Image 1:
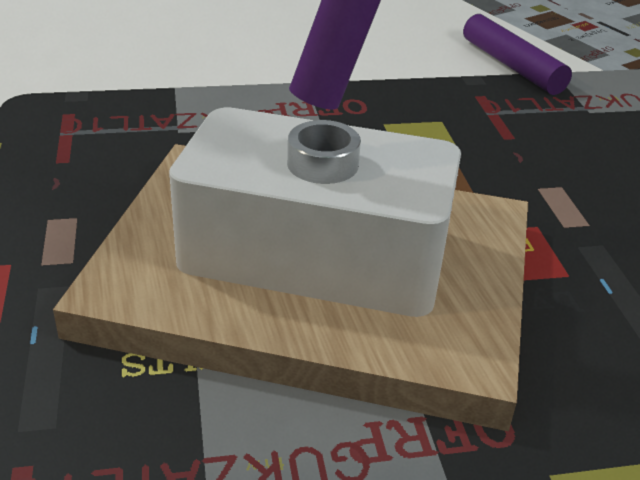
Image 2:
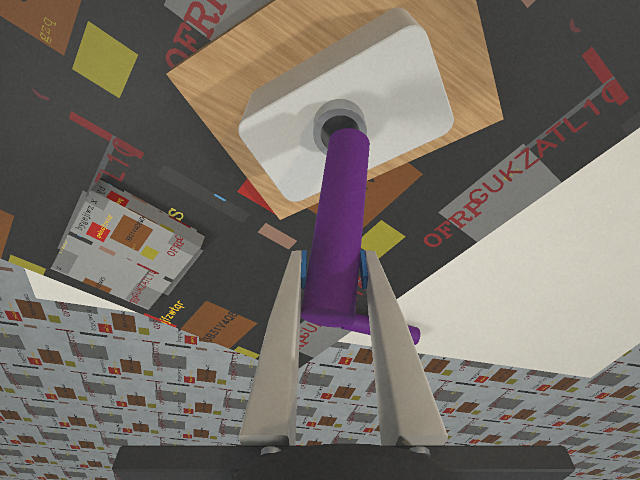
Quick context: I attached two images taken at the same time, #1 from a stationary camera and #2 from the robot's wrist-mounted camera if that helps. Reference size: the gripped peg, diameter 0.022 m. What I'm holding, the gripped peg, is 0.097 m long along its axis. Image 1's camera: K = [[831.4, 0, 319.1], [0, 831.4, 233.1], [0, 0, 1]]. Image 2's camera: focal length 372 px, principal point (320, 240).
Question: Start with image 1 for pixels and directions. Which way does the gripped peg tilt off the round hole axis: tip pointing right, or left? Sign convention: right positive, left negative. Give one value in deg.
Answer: -17.6

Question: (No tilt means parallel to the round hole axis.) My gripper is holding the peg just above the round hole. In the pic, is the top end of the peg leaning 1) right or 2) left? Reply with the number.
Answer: 1

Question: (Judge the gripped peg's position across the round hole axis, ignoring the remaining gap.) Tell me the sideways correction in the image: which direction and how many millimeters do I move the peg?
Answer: Right, 5.2 mm

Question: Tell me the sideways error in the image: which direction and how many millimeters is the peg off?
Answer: Left, 5.2 mm

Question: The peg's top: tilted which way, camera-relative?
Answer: Away from the camera.

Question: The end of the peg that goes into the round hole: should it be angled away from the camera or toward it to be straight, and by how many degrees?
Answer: Away from the camera, 9.4°

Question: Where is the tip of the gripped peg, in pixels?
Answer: (314, 97)

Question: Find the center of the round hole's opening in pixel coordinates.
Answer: (324, 137)

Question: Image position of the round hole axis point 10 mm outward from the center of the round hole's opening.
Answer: (325, 117)

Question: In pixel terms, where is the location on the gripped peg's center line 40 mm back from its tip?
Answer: (349, 5)

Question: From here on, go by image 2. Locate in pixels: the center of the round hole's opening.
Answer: (340, 134)

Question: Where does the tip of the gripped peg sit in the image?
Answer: (349, 144)

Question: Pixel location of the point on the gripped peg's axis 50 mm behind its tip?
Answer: (339, 221)

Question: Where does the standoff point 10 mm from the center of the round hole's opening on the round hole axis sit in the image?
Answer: (340, 142)

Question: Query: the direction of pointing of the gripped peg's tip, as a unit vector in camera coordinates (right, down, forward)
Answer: [0.13, -0.85, 0.50]

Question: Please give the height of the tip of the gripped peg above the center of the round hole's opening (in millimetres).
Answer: 19.1 mm

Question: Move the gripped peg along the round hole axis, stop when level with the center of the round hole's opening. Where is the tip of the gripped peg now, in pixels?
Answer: (347, 128)

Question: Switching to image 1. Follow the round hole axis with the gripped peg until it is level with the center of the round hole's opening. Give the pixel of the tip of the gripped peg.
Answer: (312, 137)

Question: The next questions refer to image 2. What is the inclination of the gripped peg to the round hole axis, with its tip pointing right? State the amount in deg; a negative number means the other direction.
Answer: 10.0

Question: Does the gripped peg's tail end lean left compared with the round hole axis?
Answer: Yes
